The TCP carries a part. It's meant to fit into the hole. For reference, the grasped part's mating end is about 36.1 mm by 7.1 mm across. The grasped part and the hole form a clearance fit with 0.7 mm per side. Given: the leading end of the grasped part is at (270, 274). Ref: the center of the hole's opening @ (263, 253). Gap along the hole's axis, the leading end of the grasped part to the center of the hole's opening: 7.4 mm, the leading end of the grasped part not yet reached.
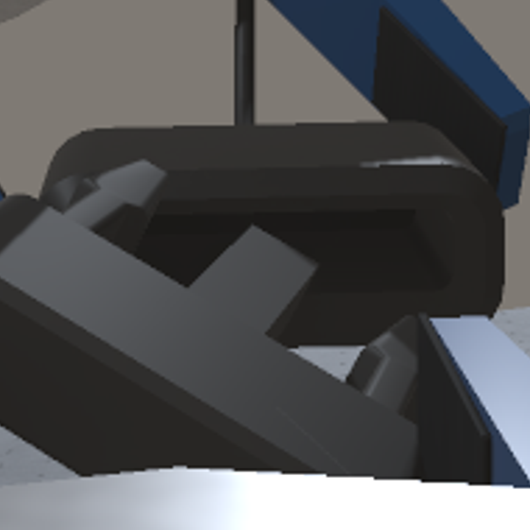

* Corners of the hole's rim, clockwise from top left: (72, 216), (453, 208), (452, 290), (75, 299)
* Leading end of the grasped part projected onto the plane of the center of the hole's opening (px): (265, 252)

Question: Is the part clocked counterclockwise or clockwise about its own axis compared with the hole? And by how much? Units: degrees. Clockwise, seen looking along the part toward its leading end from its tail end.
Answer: Clockwise, 27.6 degrees

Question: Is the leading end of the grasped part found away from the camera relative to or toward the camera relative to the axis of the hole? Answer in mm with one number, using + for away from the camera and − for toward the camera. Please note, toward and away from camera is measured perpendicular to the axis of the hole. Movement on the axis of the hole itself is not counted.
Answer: 0.0

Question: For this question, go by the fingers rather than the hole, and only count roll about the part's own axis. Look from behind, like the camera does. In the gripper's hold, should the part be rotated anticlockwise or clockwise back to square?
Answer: It should be rotated anticlockwise by 27.6 degrees.

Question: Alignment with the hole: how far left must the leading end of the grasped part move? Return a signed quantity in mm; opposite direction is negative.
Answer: 0.2
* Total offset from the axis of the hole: 0.2 mm
